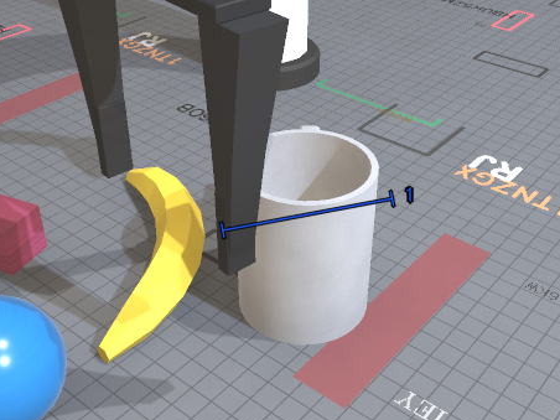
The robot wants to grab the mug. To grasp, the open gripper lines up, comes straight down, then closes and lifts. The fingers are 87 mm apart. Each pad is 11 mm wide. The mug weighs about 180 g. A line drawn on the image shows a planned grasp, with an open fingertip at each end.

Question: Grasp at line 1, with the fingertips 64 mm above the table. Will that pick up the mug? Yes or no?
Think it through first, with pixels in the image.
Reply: Open fingertips: (222, 230) and (392, 198)
Way in: clear.
The fingers overlap it by 22 mm from their tips.
Width at the pads: 68 mm
Once gripped, the pads press on it head-on.
Weight: about 180 g
Center of mass: (304, 236), 17 mm horizontally from the middle of where it's gripped
The pads can hold that.
Answer: Yes
